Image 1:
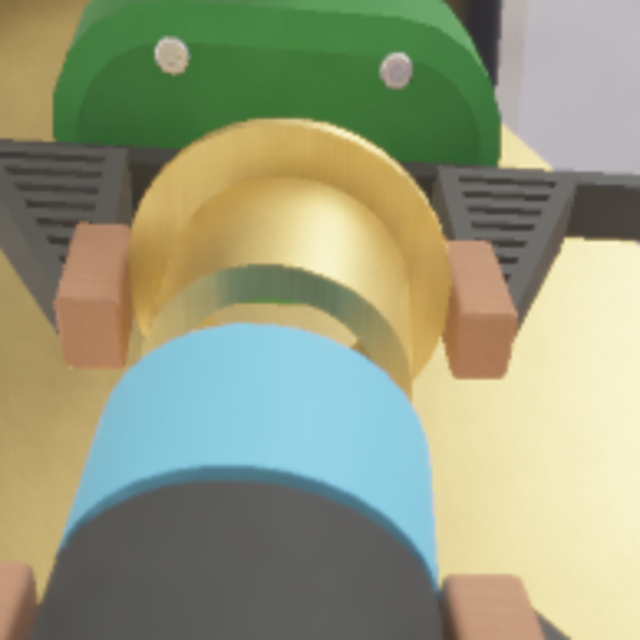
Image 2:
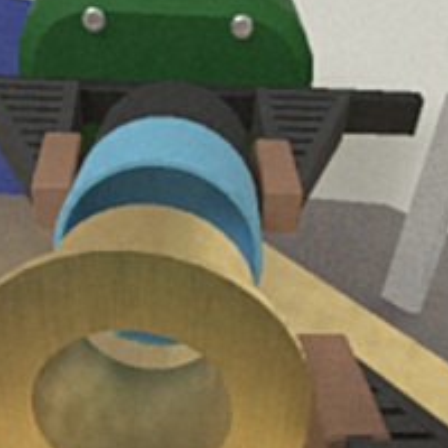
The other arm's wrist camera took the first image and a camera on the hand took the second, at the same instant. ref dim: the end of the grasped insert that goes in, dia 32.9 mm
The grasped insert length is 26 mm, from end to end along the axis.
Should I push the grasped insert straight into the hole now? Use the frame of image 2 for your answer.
Yes. It's lined up and straight, so slide it straight in.
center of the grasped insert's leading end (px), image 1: [276, 393]
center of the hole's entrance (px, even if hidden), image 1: [265, 471]
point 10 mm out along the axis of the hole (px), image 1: [272, 418]
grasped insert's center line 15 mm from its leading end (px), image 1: [285, 328]
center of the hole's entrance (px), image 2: [159, 261]
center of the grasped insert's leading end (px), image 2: [151, 305]
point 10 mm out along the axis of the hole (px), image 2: [154, 289]
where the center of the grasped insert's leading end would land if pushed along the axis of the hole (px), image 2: [157, 260]
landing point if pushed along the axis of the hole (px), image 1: [267, 470]
